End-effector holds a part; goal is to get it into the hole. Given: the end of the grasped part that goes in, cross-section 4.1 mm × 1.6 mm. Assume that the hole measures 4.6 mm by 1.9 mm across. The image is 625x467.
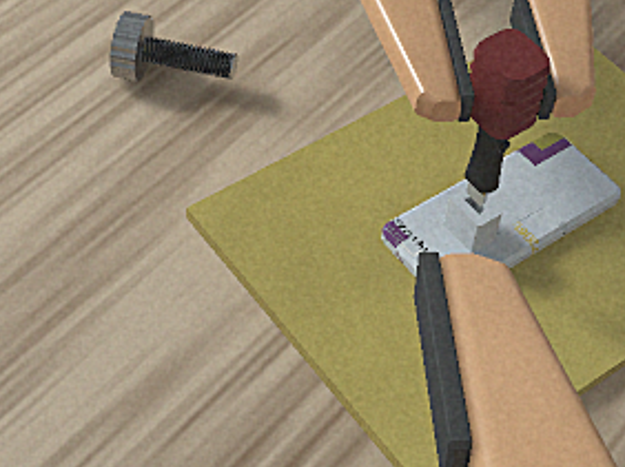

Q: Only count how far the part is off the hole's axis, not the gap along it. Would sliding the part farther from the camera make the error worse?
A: No
